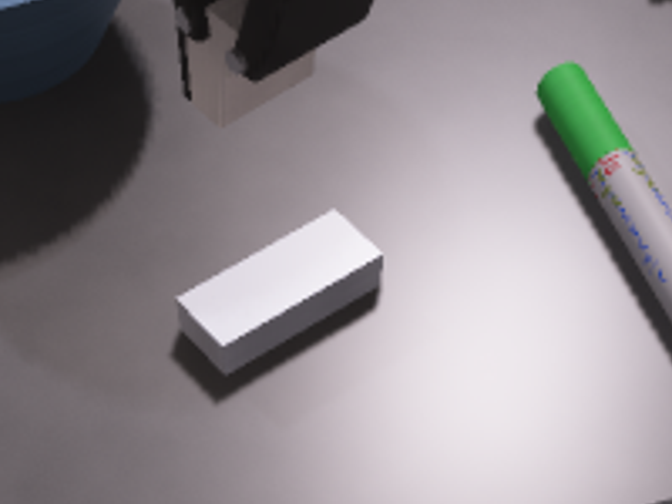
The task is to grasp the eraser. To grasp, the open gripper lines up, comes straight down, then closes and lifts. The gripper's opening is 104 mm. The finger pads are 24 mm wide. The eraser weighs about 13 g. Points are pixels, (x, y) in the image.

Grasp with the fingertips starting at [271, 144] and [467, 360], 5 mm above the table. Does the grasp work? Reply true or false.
true
